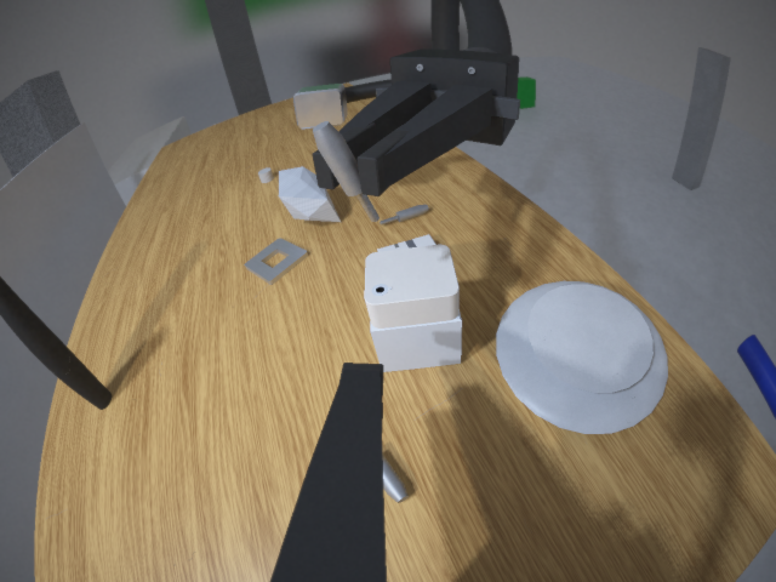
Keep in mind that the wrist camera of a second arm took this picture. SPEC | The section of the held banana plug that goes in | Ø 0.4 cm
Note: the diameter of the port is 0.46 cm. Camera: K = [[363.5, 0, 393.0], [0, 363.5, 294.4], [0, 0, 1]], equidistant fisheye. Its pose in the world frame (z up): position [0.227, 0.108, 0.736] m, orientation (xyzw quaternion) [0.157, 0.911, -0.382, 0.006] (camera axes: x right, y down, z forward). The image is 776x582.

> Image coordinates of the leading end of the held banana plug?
(375, 219)

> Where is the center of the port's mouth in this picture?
(380, 289)

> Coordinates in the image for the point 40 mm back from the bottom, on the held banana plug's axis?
(331, 144)

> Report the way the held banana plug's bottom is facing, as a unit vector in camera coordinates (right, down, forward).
[0.38, 0.58, 0.72]

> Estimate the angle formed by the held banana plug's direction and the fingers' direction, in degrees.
104°

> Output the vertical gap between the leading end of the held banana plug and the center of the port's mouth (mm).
44.4 mm

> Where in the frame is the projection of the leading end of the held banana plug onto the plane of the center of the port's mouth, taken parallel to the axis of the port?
(390, 292)

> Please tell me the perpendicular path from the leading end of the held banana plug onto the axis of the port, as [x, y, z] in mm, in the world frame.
[4.3, -3.7, 0.0]

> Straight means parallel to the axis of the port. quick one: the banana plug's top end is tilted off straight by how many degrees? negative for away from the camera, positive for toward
+3°

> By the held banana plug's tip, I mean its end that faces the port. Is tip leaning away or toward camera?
away

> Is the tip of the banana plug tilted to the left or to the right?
The tip is tilted to the right.

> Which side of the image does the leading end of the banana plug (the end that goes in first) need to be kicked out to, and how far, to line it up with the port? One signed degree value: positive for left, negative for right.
16°

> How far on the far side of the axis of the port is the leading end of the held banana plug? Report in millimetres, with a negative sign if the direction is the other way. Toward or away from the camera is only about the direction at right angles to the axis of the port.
-3.2

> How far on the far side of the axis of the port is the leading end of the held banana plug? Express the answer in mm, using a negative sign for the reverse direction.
-3.2
